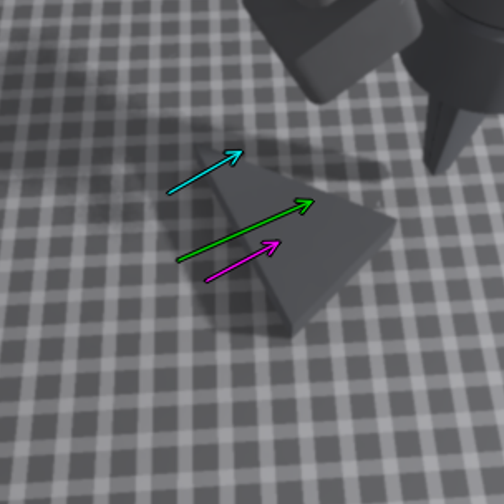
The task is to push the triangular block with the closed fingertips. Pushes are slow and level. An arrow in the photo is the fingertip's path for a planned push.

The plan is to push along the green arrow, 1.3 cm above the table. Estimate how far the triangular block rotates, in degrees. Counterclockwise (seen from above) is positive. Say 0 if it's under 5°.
-26
